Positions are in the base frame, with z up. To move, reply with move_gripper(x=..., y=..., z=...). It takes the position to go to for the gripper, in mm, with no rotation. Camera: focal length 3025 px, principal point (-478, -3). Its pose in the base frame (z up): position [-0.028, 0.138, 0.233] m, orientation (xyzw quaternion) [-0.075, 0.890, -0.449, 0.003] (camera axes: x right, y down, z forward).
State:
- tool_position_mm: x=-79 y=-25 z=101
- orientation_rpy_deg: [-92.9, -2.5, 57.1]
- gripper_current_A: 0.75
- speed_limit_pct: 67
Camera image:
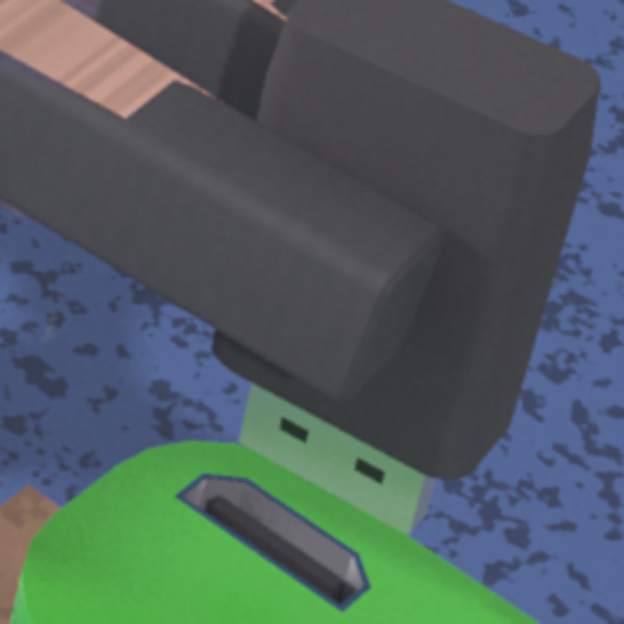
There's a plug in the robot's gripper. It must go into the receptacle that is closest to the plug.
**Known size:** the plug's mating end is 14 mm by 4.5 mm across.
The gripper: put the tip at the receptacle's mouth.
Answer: move_gripper(x=-77, y=-27, z=92)

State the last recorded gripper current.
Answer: 0.75 A

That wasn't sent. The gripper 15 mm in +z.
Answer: move_gripper(x=-79, y=-25, z=116)
